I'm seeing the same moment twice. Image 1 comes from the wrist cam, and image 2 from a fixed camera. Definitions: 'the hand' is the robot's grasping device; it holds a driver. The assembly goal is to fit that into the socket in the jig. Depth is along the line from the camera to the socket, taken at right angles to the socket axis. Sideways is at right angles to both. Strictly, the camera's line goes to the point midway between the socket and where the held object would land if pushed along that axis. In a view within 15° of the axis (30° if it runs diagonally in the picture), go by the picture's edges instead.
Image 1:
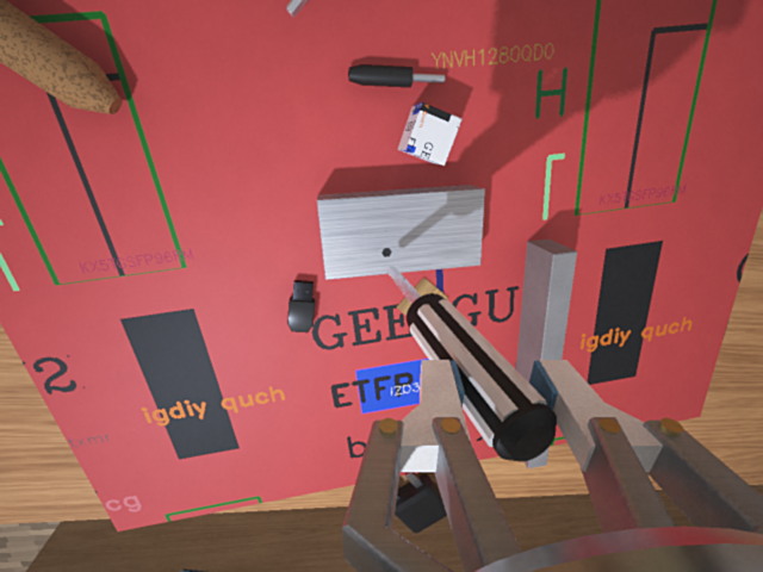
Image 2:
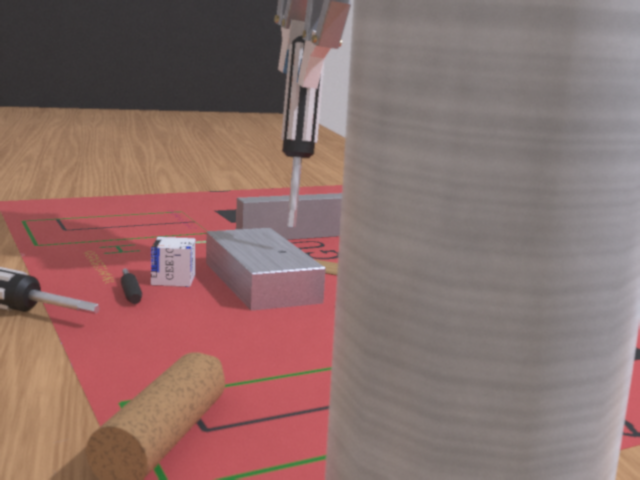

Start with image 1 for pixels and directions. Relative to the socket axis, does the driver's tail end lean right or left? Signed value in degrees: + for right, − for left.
6
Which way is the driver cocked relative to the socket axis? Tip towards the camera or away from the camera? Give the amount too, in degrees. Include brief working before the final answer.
If it were straight, the driver would be seen about 21° from end-on
It's seen about 32° from end-on
Its tail end leans 32 - 21 = 11° away from the camera, so its tip points towards the camera
Answer: Towards, 11 deg
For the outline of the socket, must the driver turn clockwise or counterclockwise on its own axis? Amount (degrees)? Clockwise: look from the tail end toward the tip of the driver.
Unclear from this view: probably between 22 deg clockwise and 9 deg counterclockwise. A closer look or another angle would help.
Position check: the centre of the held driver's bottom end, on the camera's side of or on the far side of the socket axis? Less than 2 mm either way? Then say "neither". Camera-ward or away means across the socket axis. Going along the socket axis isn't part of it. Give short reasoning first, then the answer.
Image 1: tip at (391, 270), socket at (386, 252)
Image 2: tip at (291, 226), socket at (282, 251)
Let g be the gap along the axis, d the offset away from image 1's camera, and s the offset to the right in image 1
s ≈ -2.2 mm
In image 1 it looks 9.4 mm out along the axis: 0.32 g + 0.95 d + 0.02 s = 9.4
In image 2 it looks 15.4 mm out along the axis: 0.96 g + 0.2 d + 0.19 s = 15.4
Solving: g = 15.5 mm, d = 4.7 mm
Answer: Far side
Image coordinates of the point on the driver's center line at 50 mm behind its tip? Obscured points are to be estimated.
(432, 319)
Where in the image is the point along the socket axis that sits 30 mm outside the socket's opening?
(396, 269)
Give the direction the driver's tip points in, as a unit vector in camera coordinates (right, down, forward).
[-0.32, -0.45, 0.84]
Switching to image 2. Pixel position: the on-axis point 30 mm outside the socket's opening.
(284, 203)
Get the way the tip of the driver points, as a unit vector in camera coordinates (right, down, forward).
[-0.09, 0.99, 0.05]
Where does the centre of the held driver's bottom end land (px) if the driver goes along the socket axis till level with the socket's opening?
(290, 251)
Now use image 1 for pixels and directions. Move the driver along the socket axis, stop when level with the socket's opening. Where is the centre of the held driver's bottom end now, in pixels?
(387, 261)
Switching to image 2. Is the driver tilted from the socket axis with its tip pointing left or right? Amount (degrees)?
Left, 3 deg
